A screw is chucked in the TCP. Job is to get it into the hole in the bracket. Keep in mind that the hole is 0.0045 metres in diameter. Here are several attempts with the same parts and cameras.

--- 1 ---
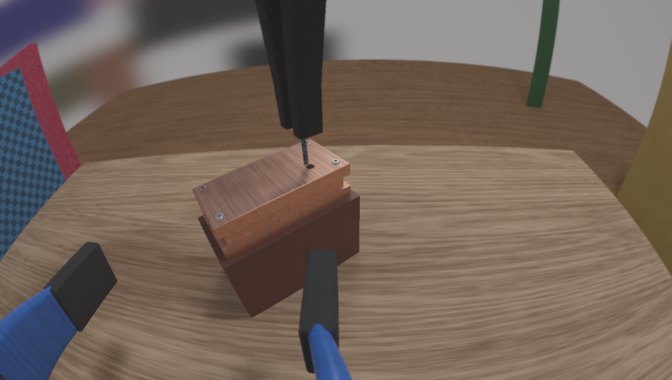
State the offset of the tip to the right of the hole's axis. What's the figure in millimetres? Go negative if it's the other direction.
-1.8
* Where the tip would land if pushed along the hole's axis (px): (306, 167)
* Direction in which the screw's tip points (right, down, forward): [0.05, 0.79, 0.61]

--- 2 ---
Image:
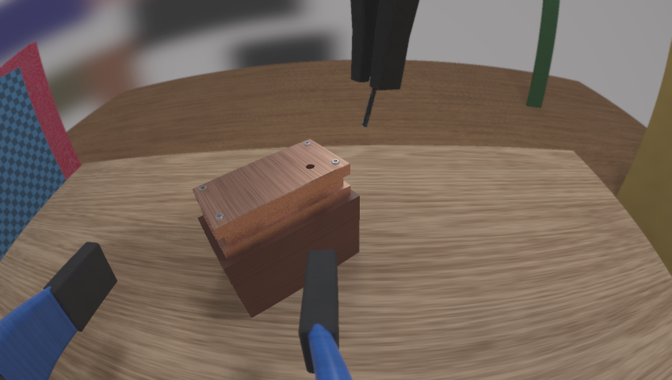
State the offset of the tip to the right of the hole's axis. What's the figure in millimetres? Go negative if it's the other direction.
28.4
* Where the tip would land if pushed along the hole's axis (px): (364, 169)
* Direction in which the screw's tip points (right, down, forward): [-0.23, 0.88, 0.41]

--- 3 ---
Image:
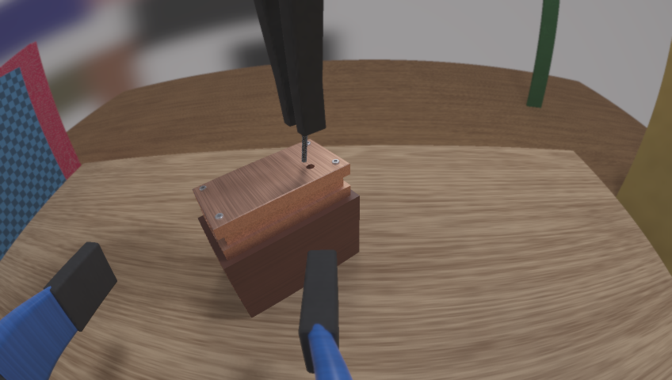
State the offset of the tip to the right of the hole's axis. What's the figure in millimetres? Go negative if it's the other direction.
-2.9
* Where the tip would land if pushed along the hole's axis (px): (304, 165)
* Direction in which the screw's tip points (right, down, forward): [-0.08, 0.82, 0.57]

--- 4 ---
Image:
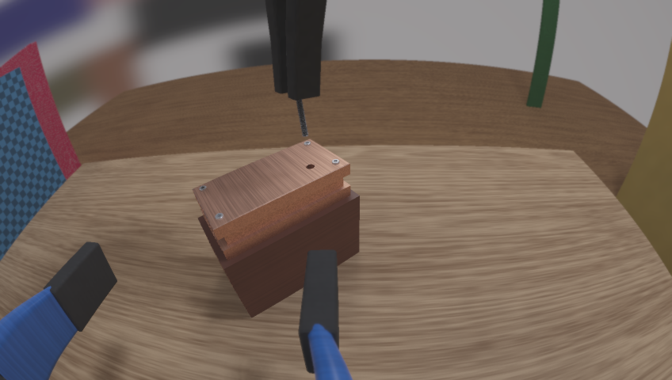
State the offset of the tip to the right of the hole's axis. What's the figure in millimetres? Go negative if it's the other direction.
-0.6
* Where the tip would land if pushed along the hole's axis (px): (309, 172)
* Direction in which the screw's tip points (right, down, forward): [0.13, 0.85, 0.50]

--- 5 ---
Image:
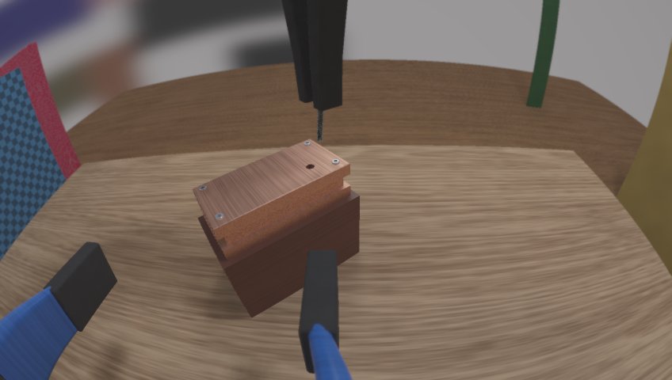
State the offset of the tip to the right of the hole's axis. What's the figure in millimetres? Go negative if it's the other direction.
6.4
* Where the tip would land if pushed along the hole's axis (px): (321, 159)
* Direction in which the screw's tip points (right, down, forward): [-0.06, 0.83, 0.55]
